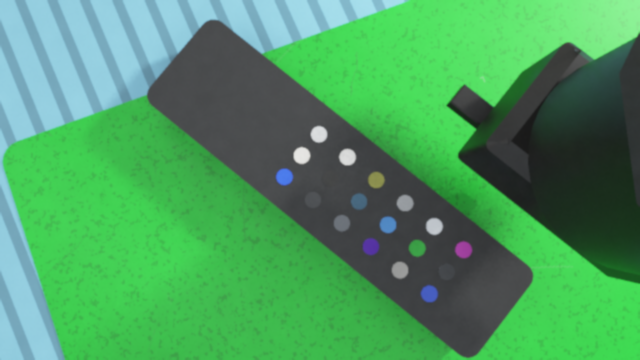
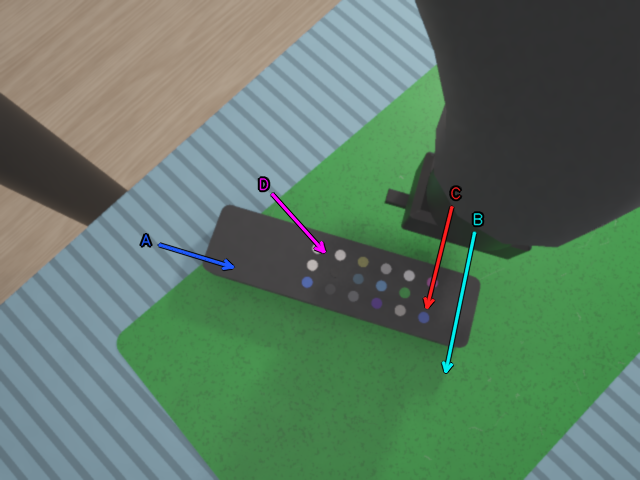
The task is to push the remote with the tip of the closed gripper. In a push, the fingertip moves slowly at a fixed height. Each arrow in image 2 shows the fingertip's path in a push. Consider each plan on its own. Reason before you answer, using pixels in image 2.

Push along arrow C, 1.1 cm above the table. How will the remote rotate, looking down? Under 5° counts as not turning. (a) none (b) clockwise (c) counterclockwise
Center of mass: [340, 275]
Path: [451, 207] to [427, 307]
Looking along the push, its line passes 6.2 cm left of the center of mass.
Pushing on the left turns it clockwise.
Answer: b

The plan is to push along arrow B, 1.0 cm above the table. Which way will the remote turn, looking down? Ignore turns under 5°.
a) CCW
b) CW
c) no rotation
Center of mass: [340, 275]
Path: [474, 232] to [445, 371]
Looking along the push, its line passes 8.4 cm left of the center of mass.
Pushing on the left turns it clockwise.
Answer: b
